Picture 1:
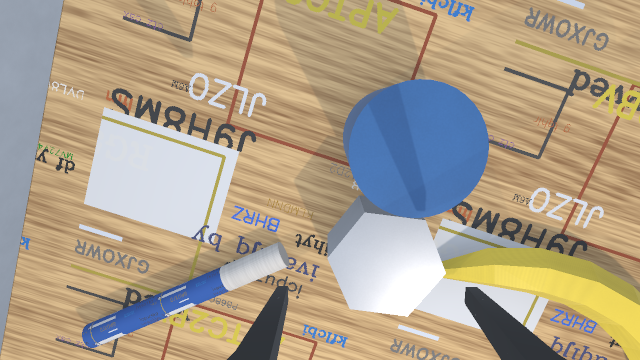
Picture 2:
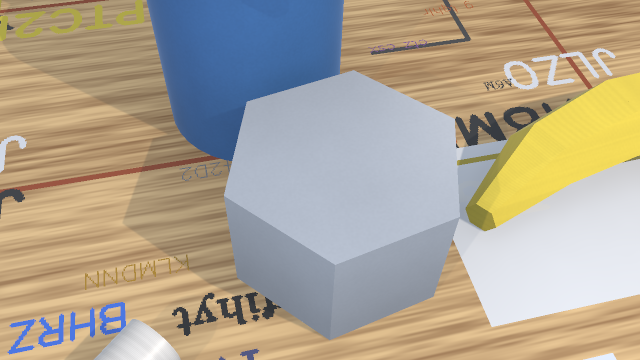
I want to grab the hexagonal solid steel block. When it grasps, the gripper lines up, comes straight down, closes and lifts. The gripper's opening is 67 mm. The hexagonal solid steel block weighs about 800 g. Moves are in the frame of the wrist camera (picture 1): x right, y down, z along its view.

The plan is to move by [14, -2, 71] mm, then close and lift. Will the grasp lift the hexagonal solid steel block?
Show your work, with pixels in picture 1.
Open fingertips: [322, 252] and [440, 253]
Their height above the table: 24 mm
Way in: clear.
The fingers overlap it by 14 mm from their tips.
Width at the pads: 62 mm
Once gripped, the pads press on it about 10° from head-on.
Weight: about 800 g
Center of mass: [381, 252], 2 mm horizontally from the middle of where it's gripped
The pads can hold that.
Answer: Yes

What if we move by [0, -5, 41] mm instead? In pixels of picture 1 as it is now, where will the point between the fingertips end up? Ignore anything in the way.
[363, 259]

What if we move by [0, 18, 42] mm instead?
[363, 304]
